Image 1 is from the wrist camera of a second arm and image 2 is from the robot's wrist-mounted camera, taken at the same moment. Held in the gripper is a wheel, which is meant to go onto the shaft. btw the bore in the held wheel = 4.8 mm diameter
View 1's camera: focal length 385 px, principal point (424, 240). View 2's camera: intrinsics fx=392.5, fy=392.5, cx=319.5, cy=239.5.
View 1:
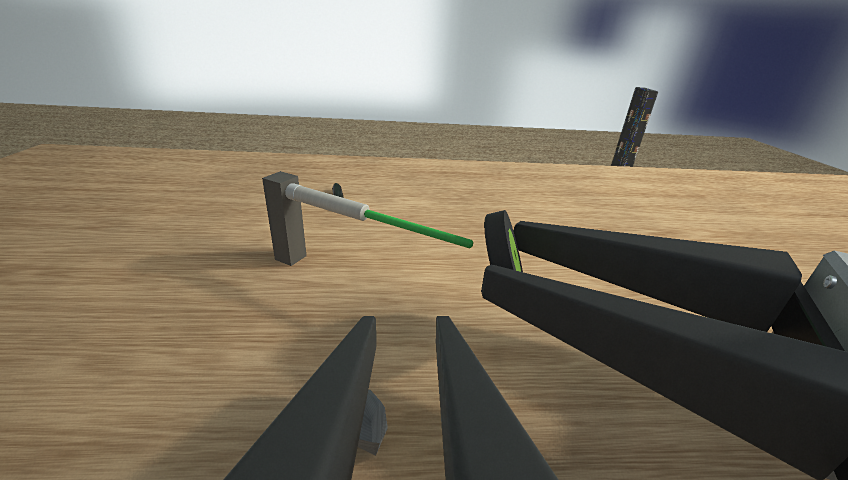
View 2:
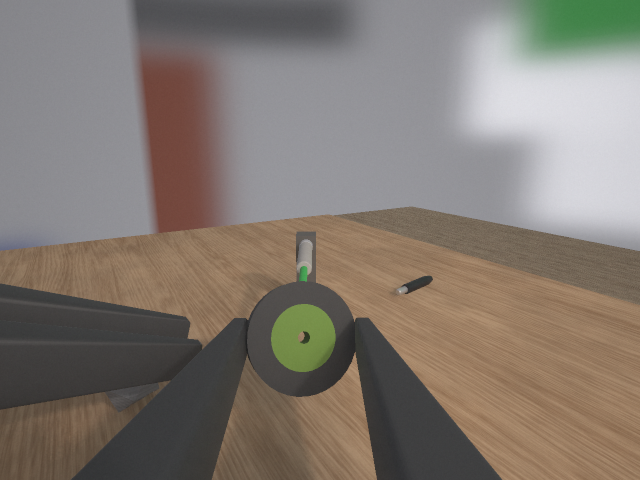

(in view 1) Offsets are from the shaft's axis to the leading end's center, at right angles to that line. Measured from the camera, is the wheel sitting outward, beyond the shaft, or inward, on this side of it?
Outward

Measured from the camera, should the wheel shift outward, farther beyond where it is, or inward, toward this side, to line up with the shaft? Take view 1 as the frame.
Inward

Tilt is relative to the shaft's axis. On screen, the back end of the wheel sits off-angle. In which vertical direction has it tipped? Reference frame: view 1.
Up

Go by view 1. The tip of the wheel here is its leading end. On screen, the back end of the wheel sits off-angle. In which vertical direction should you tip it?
Down

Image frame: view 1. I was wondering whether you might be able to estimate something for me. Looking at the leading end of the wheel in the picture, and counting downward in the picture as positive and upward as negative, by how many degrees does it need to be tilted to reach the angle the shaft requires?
-28.4°

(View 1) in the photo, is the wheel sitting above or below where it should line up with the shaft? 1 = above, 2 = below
2

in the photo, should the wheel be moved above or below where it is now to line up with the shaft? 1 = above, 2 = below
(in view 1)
1

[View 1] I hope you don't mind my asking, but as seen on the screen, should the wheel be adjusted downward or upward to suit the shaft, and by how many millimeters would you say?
Upward, 3 mm
